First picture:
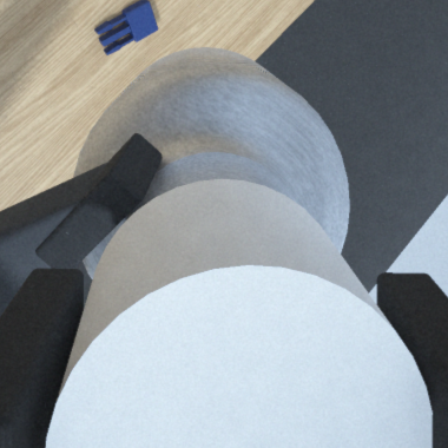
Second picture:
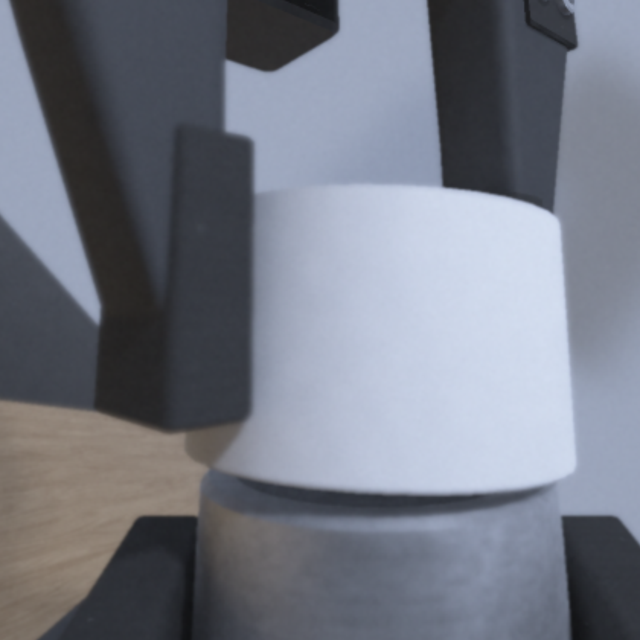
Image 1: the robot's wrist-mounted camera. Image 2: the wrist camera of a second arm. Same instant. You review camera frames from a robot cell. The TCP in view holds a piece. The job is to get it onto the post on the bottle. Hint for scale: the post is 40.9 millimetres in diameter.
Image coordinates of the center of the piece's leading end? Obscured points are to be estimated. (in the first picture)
(219, 306)

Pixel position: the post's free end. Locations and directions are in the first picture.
(218, 300)

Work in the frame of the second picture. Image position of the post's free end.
(376, 464)

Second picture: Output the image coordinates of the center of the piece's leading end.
(376, 448)

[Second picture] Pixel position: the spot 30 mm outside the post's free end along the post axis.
(372, 217)

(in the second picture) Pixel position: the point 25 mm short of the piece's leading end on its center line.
(380, 243)

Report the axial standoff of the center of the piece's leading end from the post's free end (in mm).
1.7 mm

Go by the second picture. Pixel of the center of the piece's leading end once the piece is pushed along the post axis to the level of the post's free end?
(376, 464)

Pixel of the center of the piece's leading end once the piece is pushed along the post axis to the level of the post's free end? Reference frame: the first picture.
(218, 300)

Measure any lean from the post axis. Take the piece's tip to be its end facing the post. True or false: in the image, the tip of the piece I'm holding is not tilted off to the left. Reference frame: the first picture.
False

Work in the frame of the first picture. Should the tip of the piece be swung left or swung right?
It should be swung right.

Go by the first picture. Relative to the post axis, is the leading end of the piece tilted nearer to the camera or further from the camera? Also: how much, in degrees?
nearer, 0.3°

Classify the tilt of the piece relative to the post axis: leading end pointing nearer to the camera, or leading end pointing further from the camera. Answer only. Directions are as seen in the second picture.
nearer

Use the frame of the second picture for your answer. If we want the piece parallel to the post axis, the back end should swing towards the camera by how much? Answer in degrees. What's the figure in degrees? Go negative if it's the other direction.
2.1

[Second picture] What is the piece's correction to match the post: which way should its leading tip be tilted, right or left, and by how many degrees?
Right, 2.2 degrees

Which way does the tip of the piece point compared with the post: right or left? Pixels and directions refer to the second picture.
Left
